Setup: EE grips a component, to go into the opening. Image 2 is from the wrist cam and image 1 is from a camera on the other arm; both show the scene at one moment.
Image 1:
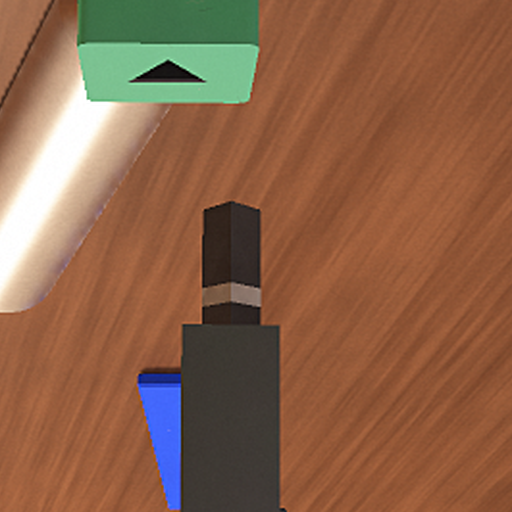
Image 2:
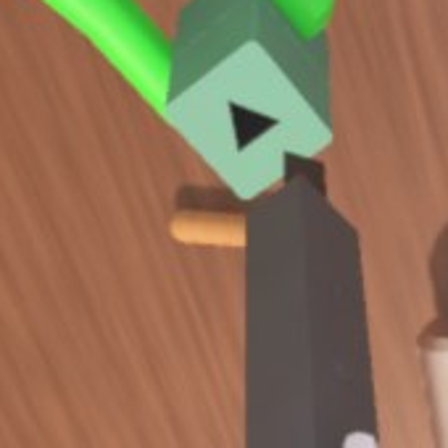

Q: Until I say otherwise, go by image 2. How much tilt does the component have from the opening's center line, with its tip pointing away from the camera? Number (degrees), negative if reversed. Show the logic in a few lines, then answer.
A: If it were straight, the component would be seen about 31° from end-on
It's seen about 34° from end-on
Its rear end leans 34 - 31 = 3° away from the camera, so its tip points toward the camera
Answer: -3
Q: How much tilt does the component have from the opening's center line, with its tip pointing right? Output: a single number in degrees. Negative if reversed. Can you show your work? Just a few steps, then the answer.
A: Tip at (299, 166)
30 mm back along its center line: (308, 334)
If it were straight, that would be at (300, 324)
The difference has a component of 8.5 px right
At about 9.57 px/mm, that's 8.5 / 9.57 = 0.9 mm
Its rear end leans asin(0.9 / 30) = 2° that way, so its tip points left
Answer: -2
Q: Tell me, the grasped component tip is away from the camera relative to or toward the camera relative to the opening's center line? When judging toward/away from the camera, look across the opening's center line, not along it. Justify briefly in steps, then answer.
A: Image 2: tip at (299, 166), opening at (249, 125)
Image 1: tip at (231, 206), opening at (168, 75)
Let g be the gap along the axis, d the offset away from image 2's camera, and s the offset to the right in image 2
s ≈ 6.4 mm
In image 2 it looks 4.1 mm out along the axis: 0.49 g + 0.87 d - 0.04 s = 4.1
In image 1 it looks 11.8 mm out along the axis: 0.95 g + 0.24 d + 0.21 s = 11.8
Solving: g = 11.4 mm, d = -1.4 mm
Answer: toward
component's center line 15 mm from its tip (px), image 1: (230, 372)
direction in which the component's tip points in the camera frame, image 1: [0.01, -0.99, 0.15]
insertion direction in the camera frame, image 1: [0.00, -0.98, 0.20]
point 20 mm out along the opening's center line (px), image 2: (244, 214)
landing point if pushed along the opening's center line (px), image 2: (299, 117)
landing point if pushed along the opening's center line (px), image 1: (231, 86)
